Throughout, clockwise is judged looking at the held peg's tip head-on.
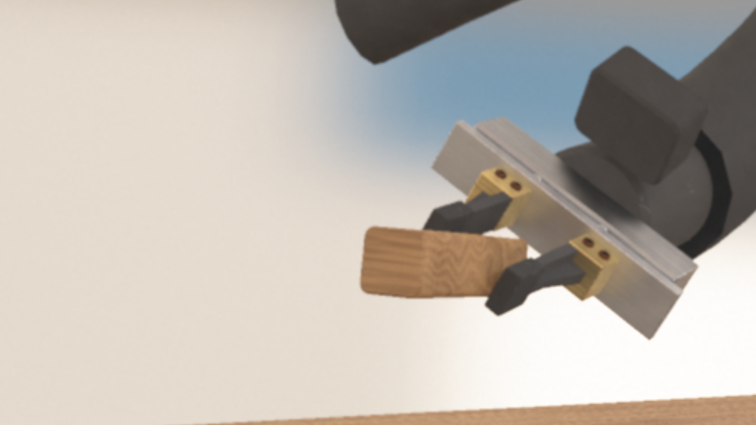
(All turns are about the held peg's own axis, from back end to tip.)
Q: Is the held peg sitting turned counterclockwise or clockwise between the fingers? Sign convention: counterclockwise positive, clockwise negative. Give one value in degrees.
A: 32
